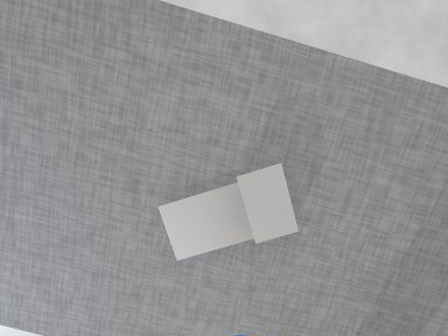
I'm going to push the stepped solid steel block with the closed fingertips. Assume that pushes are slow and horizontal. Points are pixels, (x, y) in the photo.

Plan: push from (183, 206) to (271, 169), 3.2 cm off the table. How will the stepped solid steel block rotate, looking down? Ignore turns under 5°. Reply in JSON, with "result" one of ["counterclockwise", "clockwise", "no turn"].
{"result": "clockwise"}
